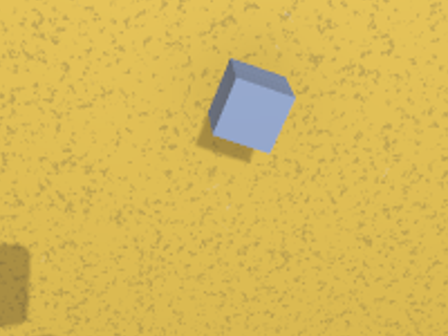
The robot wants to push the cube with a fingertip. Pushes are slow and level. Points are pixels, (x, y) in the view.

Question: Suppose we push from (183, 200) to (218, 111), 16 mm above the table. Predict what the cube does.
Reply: It slides, and turns clockwise by about 45° (seen from above).
